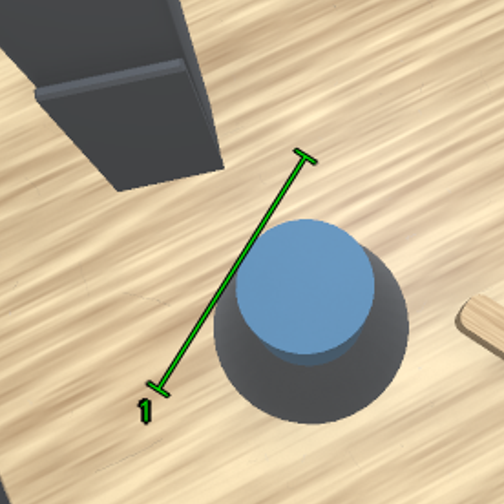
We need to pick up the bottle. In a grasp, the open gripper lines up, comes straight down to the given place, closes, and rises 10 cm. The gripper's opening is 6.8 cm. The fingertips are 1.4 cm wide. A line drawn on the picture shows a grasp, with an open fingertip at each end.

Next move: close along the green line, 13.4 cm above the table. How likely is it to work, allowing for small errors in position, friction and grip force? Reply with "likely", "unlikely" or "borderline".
unlikely
